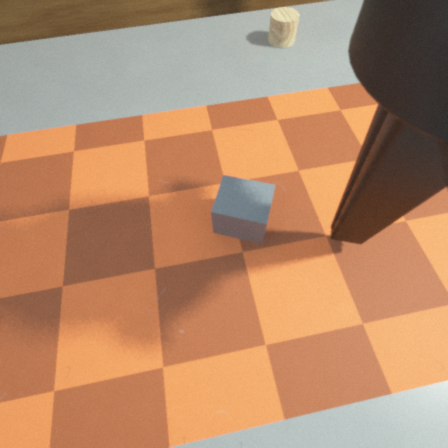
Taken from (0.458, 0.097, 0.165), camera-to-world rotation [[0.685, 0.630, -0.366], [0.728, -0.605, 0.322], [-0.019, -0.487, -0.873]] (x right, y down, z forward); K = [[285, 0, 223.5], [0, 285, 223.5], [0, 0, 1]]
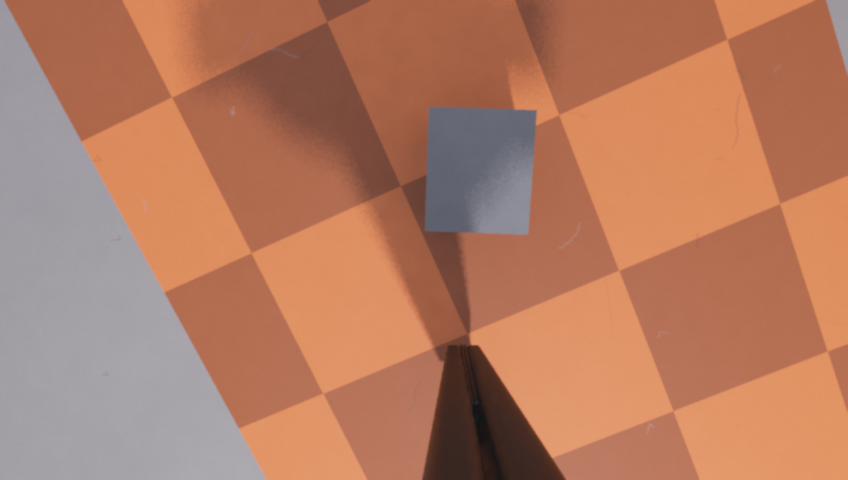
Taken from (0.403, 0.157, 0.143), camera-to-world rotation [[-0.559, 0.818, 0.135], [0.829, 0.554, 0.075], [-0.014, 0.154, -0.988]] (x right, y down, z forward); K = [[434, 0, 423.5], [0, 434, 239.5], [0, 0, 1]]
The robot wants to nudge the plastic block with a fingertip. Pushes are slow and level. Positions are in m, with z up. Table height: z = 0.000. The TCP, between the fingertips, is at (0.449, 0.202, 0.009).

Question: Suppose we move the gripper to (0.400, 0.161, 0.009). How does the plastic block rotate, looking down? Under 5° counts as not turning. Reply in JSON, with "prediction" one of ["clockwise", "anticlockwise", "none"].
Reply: {"prediction": "clockwise"}

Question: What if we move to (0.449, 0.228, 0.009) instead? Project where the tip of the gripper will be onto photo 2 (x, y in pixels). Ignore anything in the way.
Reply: (527, 412)

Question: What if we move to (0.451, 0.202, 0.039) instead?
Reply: (468, 428)

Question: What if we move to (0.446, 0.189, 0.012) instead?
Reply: (437, 344)

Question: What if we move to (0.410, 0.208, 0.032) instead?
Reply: (572, 305)

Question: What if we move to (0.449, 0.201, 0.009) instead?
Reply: (460, 369)
